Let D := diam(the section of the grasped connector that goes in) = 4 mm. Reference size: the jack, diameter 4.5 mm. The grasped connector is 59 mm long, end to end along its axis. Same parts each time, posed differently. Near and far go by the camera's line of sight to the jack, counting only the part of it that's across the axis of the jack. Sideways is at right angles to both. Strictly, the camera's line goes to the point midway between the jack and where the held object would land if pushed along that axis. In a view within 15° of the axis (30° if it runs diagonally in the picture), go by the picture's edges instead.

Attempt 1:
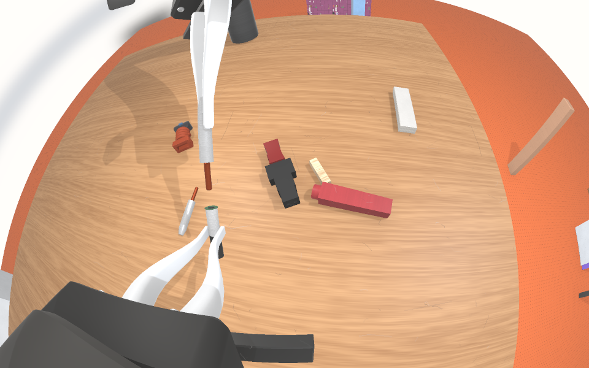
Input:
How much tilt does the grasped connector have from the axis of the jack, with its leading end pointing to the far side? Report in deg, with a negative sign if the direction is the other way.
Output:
0
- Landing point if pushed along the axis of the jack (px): [211, 207]
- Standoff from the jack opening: 11.9 mm

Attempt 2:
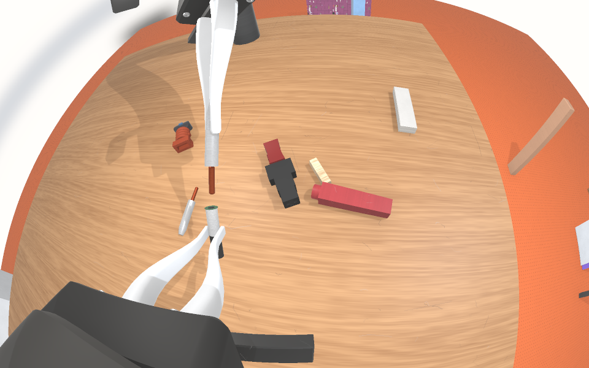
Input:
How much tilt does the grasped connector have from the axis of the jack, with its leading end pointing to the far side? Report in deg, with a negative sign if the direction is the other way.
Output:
-3
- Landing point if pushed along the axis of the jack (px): [213, 207]
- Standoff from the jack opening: 9.0 mm

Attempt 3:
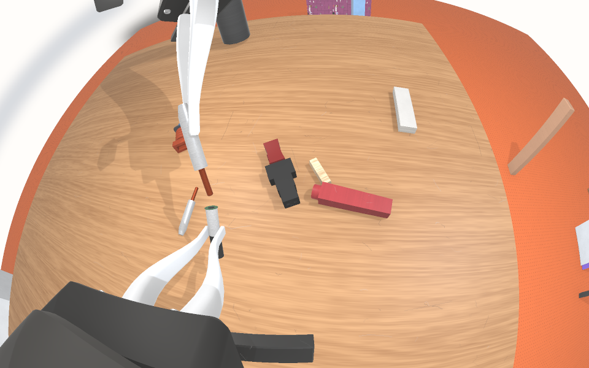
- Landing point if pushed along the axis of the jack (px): [212, 209]
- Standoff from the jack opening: 9.4 mm

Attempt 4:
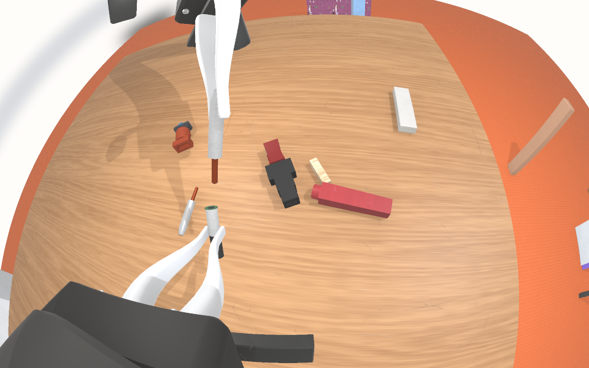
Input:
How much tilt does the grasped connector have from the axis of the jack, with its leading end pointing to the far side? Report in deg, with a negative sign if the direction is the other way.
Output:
15
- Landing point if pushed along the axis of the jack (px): [217, 206]
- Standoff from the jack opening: 16.0 mm

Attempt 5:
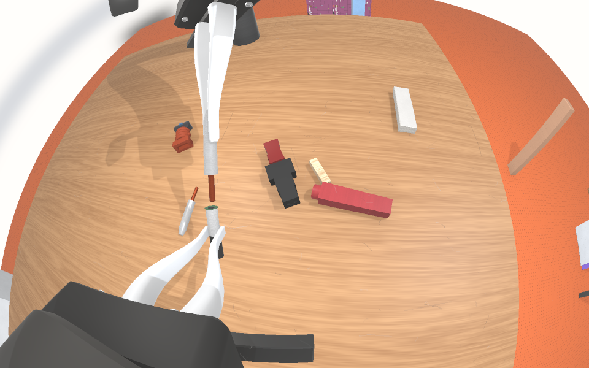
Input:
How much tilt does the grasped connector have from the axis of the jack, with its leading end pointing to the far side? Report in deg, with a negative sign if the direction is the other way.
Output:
-2
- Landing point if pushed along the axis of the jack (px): [213, 207]
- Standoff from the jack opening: 3.9 mm

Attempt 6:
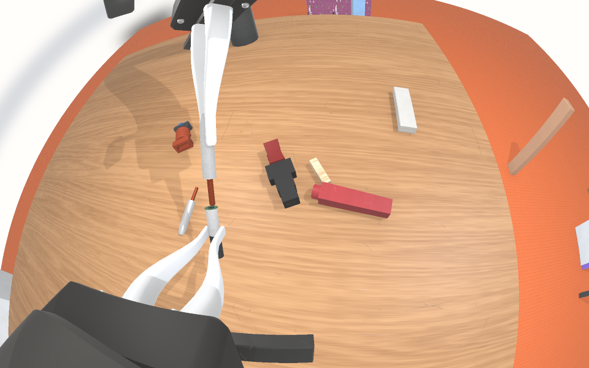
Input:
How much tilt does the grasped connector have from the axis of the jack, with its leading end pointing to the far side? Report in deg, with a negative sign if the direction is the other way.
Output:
0
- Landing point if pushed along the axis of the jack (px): [212, 207]
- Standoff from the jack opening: 1.5 mm

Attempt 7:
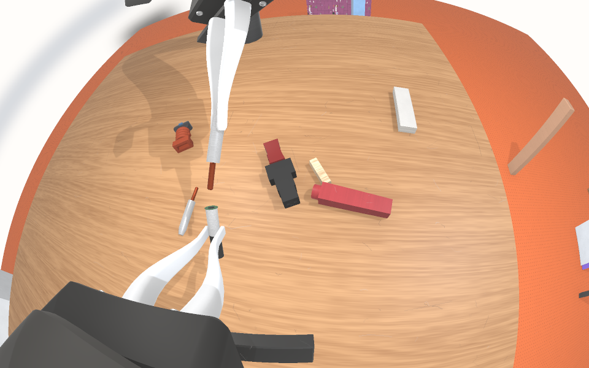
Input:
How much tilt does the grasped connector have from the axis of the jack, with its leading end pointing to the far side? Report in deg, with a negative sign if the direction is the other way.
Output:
-3
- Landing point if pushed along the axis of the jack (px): [211, 206]
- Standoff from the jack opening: 11.5 mm
